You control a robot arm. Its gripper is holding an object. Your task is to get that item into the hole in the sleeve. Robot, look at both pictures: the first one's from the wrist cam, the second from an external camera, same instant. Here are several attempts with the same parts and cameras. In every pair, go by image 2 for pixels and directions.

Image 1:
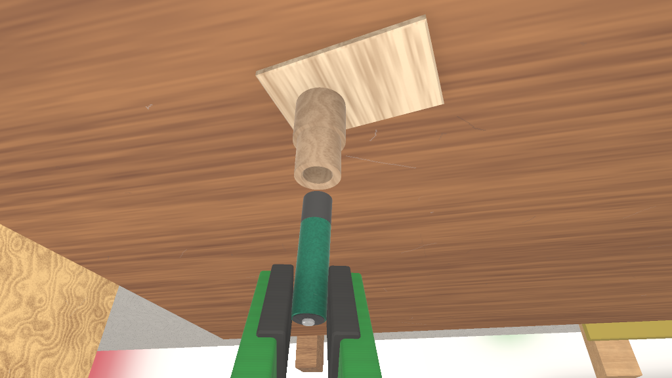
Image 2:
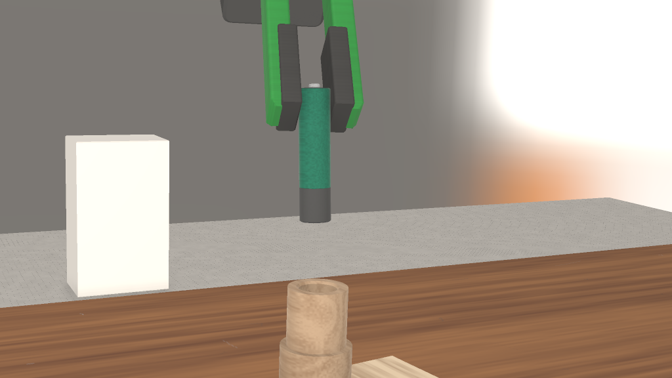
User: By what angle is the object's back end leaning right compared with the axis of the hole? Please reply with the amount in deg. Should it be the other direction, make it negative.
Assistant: -2

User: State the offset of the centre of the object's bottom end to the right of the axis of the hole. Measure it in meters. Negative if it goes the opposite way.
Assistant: -0.0016

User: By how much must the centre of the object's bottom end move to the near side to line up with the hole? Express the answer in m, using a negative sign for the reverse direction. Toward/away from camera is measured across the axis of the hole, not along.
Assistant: 0.0122

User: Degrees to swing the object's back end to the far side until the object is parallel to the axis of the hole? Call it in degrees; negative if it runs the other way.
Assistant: -4

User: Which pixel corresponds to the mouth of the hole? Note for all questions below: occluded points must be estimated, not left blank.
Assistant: [318, 286]

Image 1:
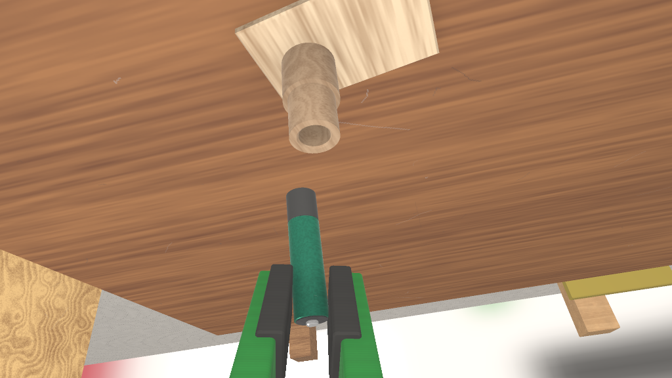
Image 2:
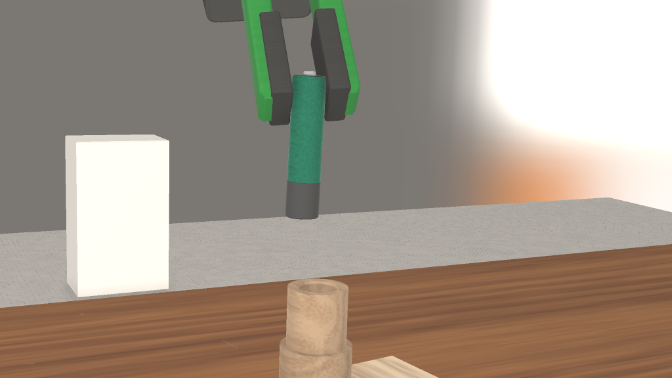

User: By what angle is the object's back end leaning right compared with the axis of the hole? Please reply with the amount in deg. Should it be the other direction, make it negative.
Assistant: 1

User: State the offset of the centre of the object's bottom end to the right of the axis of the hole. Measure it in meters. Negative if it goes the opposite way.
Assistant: -0.0059

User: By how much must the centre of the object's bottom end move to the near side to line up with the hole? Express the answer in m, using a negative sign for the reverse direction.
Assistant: -0.0042

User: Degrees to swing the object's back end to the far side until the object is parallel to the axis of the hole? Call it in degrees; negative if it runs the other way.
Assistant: -1

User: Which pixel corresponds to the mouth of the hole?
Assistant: [318, 286]

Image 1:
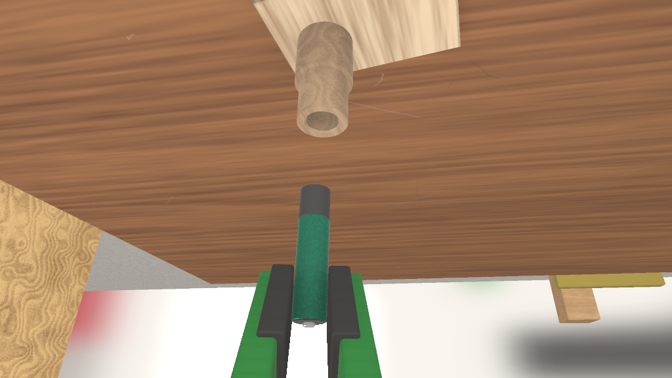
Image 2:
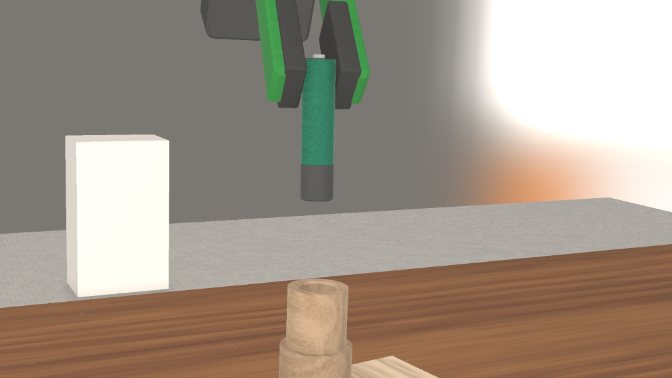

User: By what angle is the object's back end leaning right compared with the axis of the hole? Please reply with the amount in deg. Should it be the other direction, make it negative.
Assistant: -1

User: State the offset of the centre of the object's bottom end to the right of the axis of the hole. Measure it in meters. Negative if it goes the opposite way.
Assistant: -0.0014

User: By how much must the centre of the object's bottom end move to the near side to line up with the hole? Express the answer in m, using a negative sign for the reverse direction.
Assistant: -0.0009

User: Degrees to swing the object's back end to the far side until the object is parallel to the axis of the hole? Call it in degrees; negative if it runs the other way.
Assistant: -2

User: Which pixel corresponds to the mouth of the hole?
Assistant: [318, 286]
